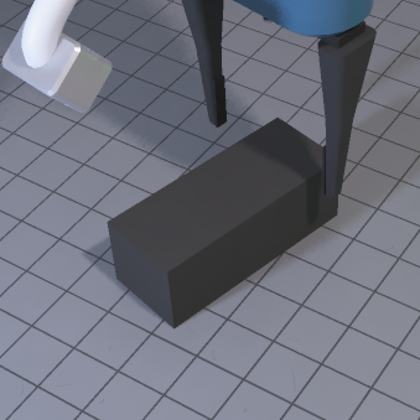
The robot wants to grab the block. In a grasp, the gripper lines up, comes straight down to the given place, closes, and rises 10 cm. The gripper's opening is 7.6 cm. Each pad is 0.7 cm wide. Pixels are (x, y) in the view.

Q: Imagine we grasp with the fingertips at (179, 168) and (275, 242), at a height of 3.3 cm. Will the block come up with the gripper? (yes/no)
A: yes
